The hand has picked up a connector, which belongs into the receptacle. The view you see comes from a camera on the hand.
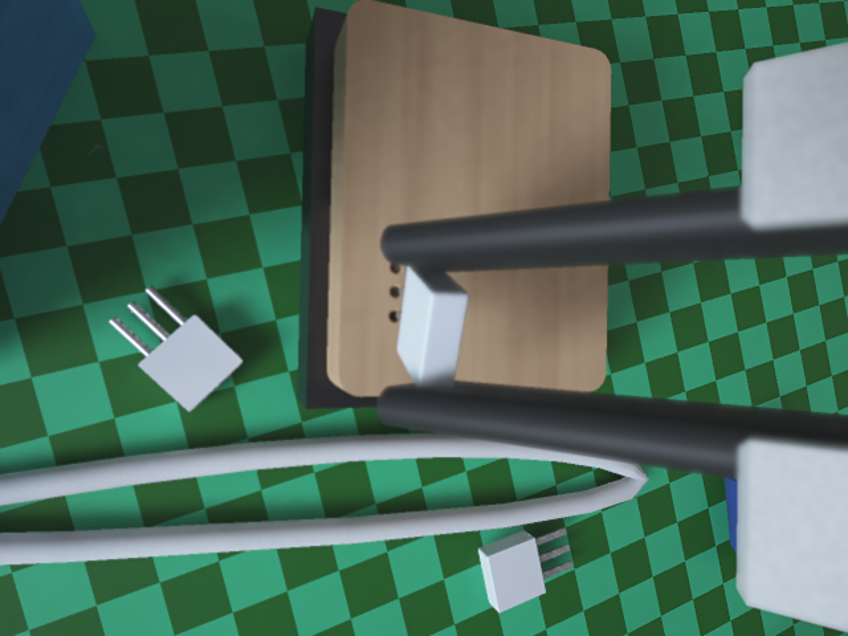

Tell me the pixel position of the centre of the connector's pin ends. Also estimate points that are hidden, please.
(404, 290)
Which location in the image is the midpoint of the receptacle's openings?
(395, 291)
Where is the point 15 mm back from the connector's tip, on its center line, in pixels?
(423, 317)
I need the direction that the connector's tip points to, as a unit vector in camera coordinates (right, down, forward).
[-0.26, -0.35, 0.90]
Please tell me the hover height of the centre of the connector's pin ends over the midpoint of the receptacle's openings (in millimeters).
5.4 mm
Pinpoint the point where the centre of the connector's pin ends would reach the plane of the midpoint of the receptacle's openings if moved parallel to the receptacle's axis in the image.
(396, 291)
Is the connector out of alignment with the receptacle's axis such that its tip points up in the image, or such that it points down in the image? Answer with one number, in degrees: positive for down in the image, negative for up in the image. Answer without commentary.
-20
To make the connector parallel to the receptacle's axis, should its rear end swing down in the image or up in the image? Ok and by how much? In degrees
Up, 20°
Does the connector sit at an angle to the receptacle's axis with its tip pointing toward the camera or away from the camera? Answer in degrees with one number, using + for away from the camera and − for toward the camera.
7
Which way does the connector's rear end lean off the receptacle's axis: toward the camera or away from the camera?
Toward
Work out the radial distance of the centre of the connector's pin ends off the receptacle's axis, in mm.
0.1 mm
